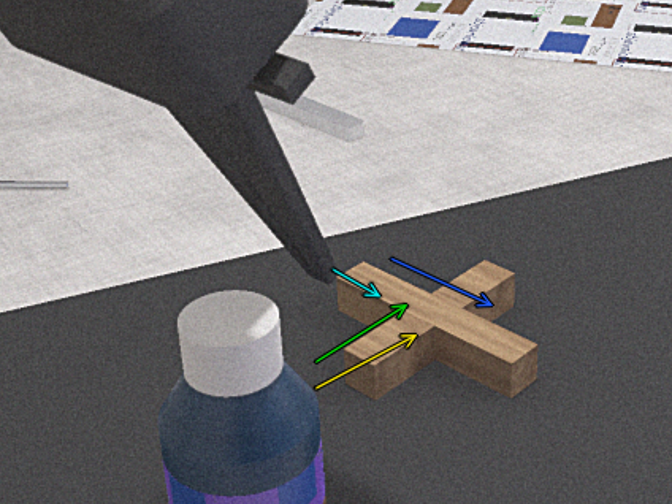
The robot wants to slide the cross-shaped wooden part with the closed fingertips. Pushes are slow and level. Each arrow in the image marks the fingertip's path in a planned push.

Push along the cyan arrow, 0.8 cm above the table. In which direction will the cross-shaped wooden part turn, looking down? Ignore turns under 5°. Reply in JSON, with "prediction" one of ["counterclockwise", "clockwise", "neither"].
{"prediction": "neither"}
